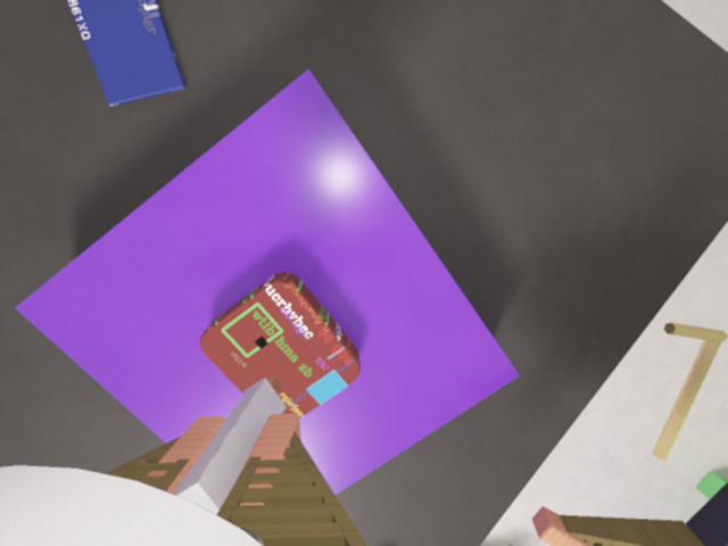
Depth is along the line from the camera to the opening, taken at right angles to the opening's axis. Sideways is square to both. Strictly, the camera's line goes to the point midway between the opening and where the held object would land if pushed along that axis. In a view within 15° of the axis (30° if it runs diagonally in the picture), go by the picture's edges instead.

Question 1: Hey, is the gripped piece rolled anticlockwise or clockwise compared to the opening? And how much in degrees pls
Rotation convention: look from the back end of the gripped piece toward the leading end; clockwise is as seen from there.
Can't tell exactly from this view: probably between 16° clockwise and 13° anticlockwise. A closer look or another angle would help.
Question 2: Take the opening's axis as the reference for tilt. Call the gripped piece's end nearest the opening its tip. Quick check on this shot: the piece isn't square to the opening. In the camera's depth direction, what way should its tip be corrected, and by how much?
Toward the camera, 5°
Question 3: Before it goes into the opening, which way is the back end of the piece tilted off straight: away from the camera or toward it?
The back end is tilted 5° toward the camera.
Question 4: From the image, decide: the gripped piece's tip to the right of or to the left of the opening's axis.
Right
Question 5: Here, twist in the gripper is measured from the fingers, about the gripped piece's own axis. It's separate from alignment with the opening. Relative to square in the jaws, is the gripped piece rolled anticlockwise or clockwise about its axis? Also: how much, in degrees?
Can't tell exactly from this view: somewhere between 25° anticlockwise and 55° anticlockwise. A closer look or another angle would help.
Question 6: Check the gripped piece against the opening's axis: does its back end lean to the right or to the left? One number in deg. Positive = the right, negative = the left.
-7
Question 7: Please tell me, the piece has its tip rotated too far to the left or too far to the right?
Too far to the right.
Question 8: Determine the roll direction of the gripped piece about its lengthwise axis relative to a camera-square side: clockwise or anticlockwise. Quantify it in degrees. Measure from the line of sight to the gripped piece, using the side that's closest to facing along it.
Can't tell exactly from this view: somewhere between 37° clockwise and 8° clockwise. A closer look or another angle would help.
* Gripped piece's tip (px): (275, 382)
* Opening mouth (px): (261, 342)
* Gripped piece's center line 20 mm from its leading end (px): (254, 418)
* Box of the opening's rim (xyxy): [253, 335, 269, 349]
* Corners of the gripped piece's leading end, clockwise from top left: (266, 381), (276, 375), (283, 384), (273, 390)
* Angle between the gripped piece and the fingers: 0°
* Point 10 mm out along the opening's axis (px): (255, 355)
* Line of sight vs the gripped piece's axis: 29°
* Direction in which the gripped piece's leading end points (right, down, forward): [0.02, -0.15, 0.99]
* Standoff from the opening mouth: 23.2 mm
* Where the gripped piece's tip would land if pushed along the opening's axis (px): (286, 347)
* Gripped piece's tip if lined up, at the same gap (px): (245, 377)
